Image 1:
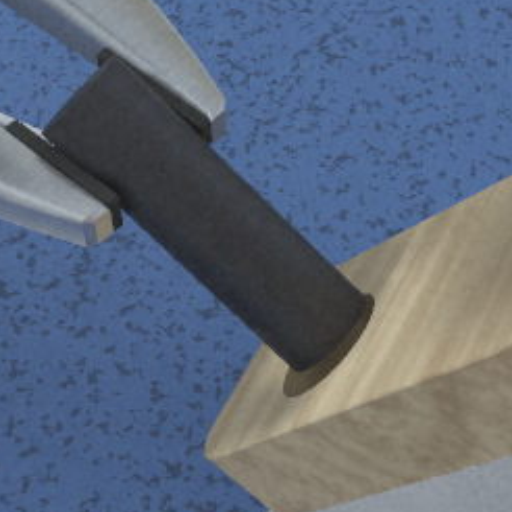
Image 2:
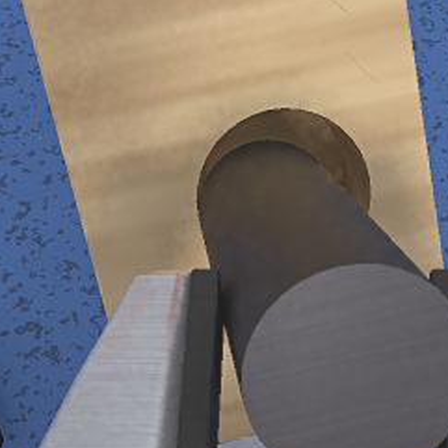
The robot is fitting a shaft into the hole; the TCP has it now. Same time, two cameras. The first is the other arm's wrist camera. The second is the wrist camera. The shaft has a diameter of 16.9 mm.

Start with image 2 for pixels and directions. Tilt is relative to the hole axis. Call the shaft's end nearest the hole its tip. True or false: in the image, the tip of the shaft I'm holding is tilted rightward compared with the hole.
True
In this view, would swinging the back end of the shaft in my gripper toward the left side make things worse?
Yes
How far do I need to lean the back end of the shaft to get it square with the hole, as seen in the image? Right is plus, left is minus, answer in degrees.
3°
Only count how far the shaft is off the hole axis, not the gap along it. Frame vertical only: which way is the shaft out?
Toward the bottom
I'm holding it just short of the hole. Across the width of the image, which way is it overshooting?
To the left.
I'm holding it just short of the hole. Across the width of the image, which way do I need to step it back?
To the right.
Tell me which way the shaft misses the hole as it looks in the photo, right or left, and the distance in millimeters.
Left, 2.2 millimeters
